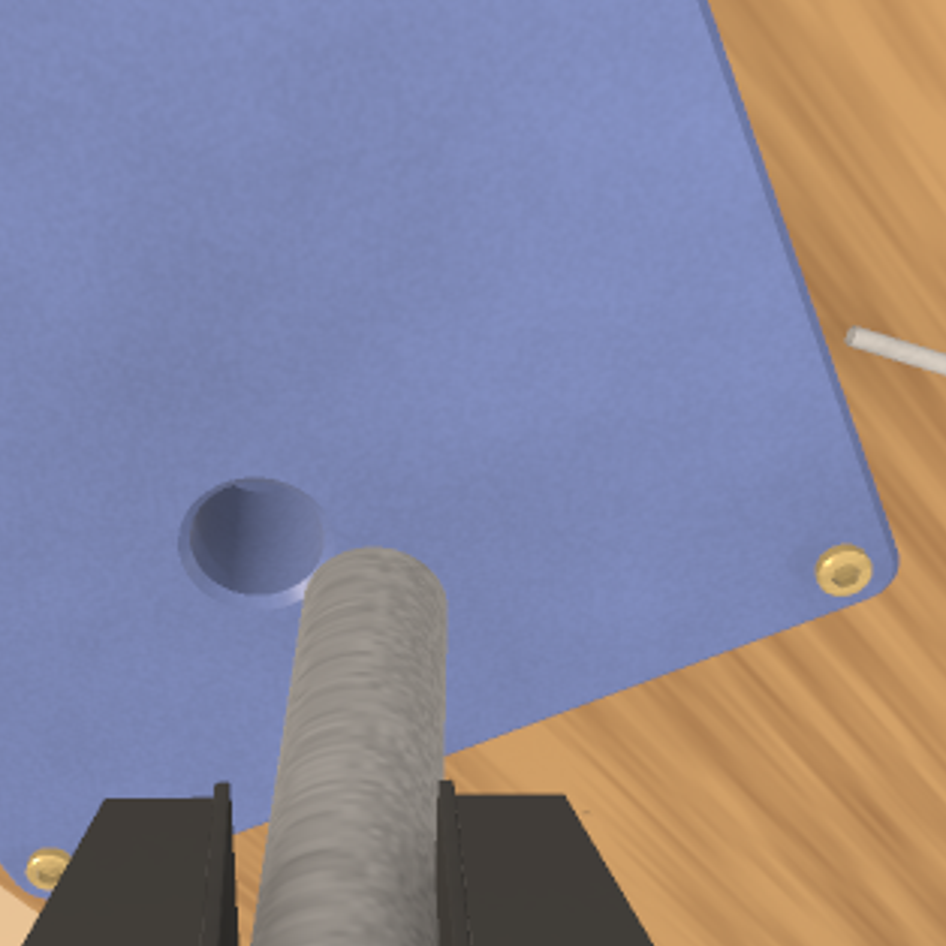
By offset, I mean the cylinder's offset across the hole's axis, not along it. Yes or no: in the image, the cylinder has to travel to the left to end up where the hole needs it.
Yes

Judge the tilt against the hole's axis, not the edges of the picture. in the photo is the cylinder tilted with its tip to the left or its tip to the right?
right

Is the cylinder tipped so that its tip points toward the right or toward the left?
Its tip points toward the right.

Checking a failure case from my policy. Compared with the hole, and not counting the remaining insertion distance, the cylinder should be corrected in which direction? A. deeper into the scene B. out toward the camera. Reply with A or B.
A
